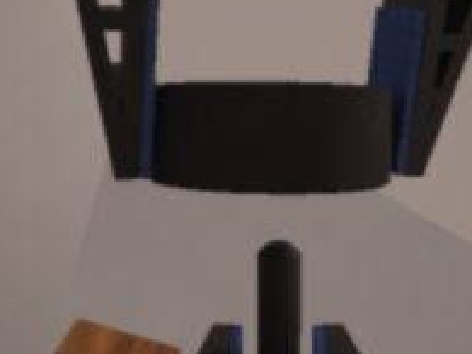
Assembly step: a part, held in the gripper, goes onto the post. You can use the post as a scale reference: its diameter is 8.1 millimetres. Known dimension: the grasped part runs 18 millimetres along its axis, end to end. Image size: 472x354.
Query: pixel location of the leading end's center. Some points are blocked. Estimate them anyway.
(268, 179)

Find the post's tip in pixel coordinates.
(279, 243)

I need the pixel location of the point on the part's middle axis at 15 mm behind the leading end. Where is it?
(269, 103)

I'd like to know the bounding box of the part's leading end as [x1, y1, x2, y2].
[146, 169, 389, 195]

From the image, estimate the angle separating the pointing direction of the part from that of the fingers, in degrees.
13 deg

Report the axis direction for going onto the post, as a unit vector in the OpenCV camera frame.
[0.00, 1.00, 0.06]

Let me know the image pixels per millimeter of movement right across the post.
5.5

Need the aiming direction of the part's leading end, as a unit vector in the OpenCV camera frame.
[-0.02, 1.00, -0.03]

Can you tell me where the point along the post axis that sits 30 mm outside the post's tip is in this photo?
(279, 79)

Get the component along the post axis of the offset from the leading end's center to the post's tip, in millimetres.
10.3 mm

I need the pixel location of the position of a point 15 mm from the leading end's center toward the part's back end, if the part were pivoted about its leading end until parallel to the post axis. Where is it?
(268, 103)

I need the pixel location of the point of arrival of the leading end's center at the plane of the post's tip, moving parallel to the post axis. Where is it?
(268, 231)

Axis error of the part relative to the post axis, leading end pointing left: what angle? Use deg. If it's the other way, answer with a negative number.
+1

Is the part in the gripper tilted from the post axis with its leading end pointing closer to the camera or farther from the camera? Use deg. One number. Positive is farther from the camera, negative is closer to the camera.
-5

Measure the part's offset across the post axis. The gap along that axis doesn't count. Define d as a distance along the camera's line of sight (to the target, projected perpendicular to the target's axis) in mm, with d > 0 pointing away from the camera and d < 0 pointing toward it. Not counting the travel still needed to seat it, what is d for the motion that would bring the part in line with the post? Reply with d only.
-7.6
